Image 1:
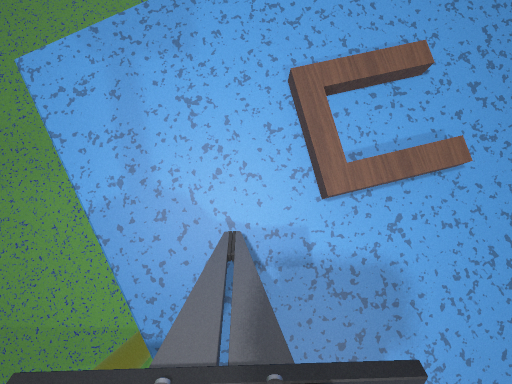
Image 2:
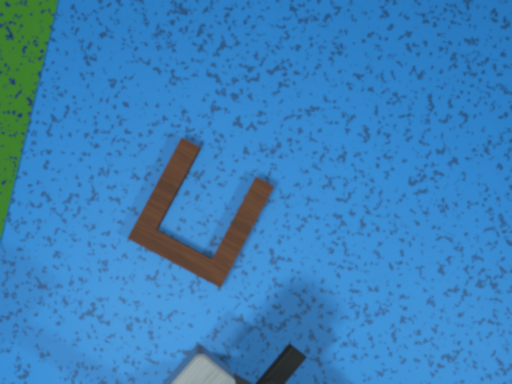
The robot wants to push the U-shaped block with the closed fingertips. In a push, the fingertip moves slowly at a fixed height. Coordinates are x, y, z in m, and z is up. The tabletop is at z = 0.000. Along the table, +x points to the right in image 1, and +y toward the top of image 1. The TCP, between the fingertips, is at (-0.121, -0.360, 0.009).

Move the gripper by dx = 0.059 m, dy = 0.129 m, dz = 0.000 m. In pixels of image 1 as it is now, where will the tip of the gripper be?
(321, 44)

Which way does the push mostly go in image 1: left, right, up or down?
up

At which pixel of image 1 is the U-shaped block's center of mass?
(362, 121)

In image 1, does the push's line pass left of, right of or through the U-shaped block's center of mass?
Left of it

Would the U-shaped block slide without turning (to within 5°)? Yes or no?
No

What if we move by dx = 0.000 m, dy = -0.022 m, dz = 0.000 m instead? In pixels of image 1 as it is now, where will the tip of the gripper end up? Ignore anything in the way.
(232, 271)

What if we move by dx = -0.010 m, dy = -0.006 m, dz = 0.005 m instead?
(214, 244)
